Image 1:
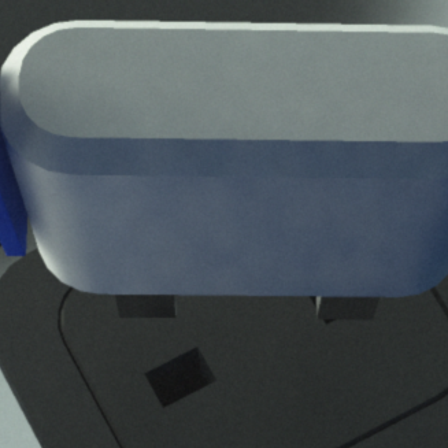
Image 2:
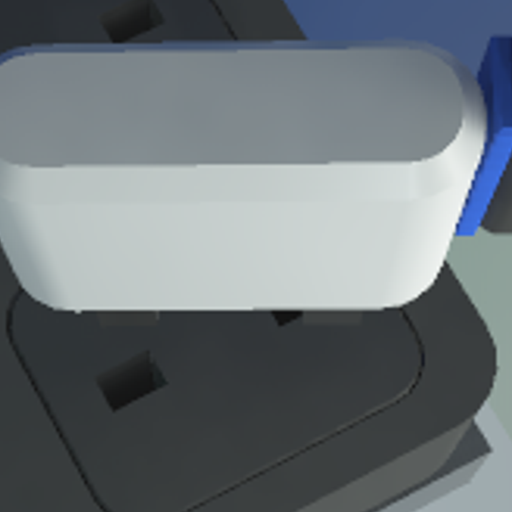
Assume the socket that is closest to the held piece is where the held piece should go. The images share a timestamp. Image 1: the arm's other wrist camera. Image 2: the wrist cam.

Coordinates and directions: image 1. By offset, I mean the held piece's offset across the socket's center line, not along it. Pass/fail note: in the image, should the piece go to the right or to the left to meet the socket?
To the right

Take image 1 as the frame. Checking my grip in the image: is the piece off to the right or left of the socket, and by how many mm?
Left, 2 mm

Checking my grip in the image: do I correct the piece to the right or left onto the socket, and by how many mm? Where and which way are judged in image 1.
Right, 2 mm

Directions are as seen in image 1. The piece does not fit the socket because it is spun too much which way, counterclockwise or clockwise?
clockwise
